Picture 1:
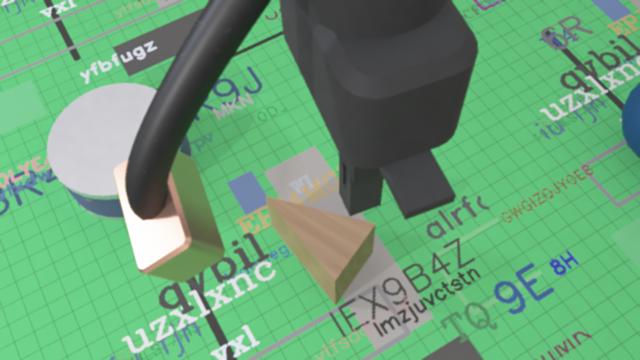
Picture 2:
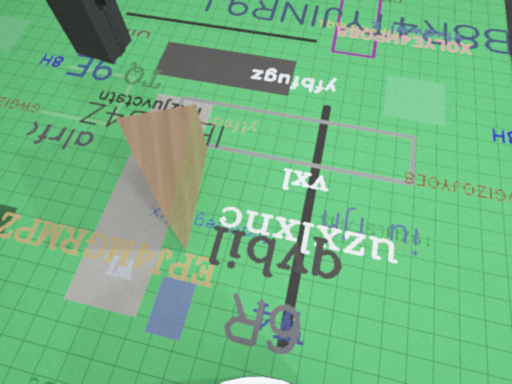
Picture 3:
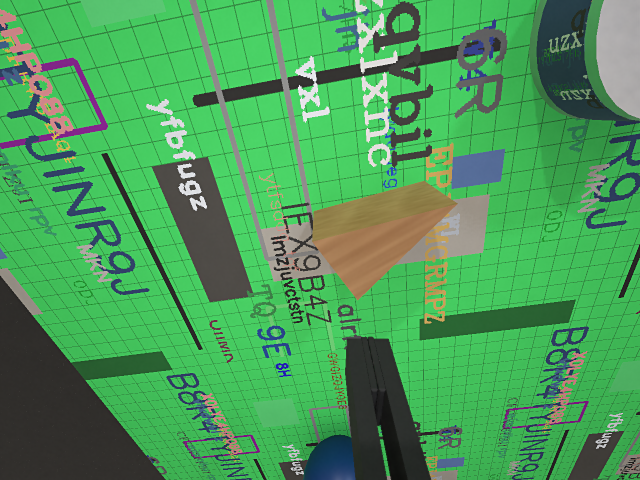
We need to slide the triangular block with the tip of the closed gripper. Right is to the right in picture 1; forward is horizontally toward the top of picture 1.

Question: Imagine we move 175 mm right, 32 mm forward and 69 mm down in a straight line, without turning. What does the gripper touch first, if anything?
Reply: Nothing
